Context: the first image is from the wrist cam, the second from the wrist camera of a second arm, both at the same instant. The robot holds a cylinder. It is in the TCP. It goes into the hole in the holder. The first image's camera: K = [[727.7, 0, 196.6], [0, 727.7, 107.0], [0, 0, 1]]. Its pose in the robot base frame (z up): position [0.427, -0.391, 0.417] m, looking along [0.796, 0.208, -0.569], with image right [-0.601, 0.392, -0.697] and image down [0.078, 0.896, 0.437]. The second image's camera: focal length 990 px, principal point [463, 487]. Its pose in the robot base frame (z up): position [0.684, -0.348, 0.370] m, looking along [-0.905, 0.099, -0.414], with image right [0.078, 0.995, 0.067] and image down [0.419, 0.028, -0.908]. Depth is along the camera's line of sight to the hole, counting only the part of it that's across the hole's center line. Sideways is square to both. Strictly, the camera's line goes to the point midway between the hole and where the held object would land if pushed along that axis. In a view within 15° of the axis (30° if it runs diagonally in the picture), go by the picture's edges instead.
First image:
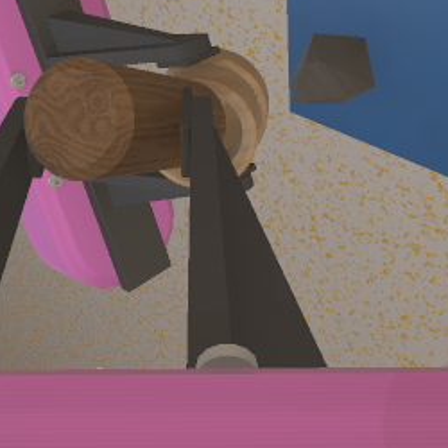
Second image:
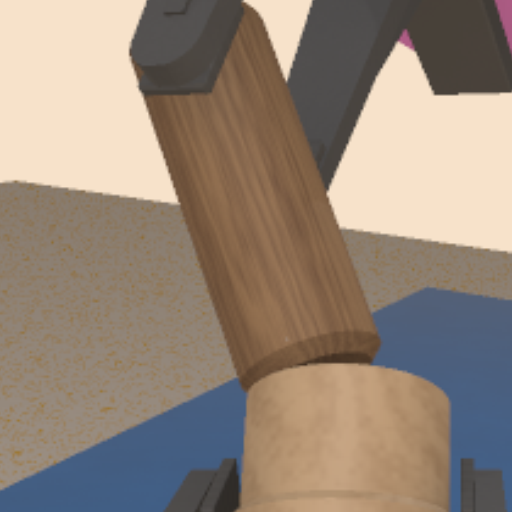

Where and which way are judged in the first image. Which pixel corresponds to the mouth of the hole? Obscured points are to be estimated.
[199, 135]
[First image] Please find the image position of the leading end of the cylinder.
[187, 123]
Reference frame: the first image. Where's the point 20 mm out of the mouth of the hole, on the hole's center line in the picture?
[186, 167]
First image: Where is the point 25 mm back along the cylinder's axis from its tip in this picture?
[143, 121]
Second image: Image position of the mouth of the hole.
[349, 401]
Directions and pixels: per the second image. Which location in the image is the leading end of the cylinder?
[316, 378]
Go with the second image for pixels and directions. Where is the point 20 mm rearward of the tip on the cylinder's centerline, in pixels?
[269, 244]
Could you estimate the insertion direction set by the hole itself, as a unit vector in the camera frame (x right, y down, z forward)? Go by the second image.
[0.00, 0.96, -0.28]
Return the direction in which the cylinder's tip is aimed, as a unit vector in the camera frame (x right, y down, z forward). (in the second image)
[0.34, 0.92, -0.17]
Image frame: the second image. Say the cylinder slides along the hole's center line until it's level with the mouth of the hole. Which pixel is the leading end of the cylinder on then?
[315, 398]
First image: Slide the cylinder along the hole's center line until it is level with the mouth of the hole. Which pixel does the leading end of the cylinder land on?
[189, 119]
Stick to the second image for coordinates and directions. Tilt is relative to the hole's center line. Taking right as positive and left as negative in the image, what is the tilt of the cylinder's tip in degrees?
21°
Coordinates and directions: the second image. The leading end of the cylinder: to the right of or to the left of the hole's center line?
left
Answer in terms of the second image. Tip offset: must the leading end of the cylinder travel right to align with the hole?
yes
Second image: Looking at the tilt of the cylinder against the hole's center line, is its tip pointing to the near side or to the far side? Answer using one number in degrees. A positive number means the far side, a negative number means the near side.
3
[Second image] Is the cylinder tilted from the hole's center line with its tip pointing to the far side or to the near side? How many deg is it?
3° to the far side
